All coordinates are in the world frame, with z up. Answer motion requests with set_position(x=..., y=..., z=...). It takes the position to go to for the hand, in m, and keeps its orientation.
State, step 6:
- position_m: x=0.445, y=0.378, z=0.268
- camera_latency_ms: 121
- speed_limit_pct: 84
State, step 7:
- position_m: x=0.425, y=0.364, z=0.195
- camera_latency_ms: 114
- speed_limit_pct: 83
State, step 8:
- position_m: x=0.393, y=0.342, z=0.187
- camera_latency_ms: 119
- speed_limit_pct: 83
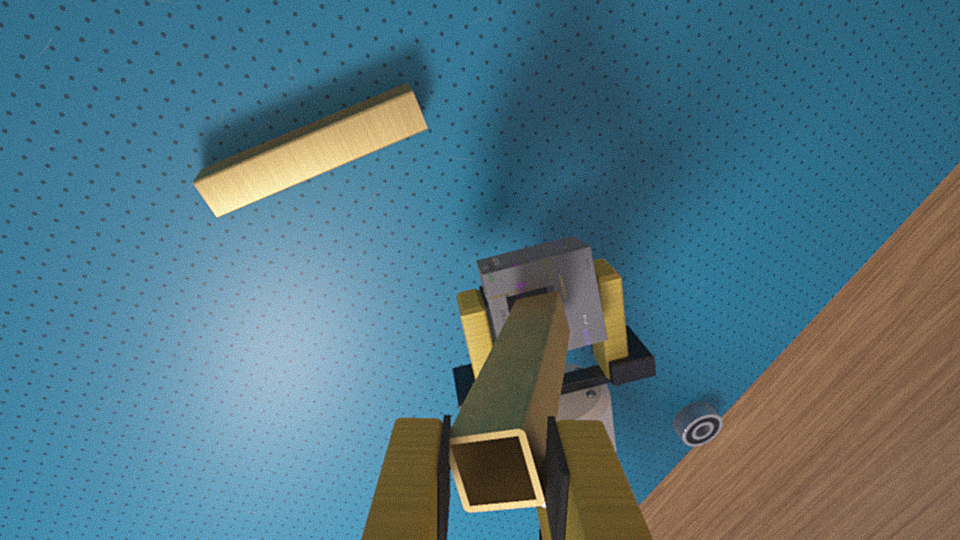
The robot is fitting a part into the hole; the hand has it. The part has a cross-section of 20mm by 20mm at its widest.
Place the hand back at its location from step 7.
set_position(x=0.425, y=0.364, z=0.195)
